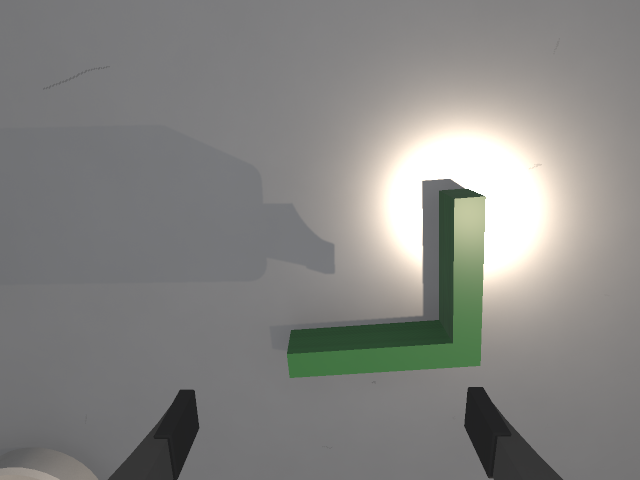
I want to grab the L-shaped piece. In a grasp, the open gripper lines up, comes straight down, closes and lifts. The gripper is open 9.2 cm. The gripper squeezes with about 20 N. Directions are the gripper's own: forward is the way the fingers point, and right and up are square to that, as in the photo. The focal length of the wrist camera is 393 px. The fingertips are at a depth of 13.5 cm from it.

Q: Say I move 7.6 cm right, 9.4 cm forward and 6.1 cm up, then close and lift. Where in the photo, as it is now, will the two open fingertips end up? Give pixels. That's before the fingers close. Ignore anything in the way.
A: (383, 189) and (559, 186)

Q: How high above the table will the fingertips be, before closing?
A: 1.5 cm

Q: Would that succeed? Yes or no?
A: Yes

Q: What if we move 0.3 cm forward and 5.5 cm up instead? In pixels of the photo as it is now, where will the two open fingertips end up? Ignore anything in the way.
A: (182, 254) and (475, 250)

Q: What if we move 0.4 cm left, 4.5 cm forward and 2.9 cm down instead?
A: (226, 396) and (420, 394)

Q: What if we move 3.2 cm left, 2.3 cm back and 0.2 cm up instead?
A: (62, 459) and (381, 457)

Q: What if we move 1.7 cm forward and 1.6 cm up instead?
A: (206, 341) and (451, 338)
